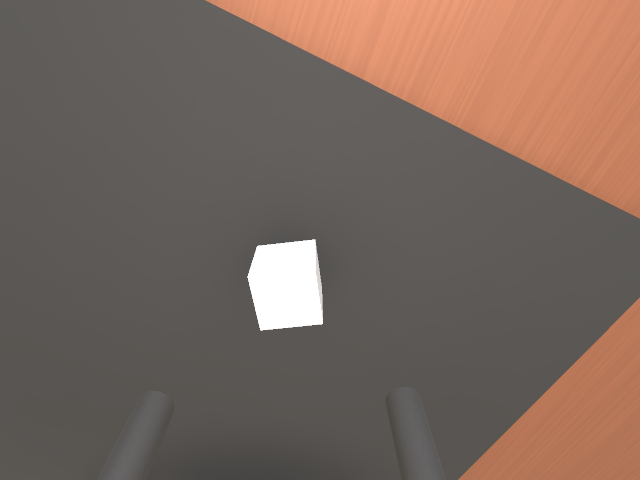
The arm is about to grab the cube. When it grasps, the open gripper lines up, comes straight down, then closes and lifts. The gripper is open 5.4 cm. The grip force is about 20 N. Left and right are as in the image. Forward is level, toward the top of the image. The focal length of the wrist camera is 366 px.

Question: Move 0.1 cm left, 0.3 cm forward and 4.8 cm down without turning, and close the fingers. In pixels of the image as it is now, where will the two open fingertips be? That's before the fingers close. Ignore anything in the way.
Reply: (214, 288) and (359, 286)

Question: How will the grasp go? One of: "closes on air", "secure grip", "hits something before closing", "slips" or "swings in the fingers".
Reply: secure grip
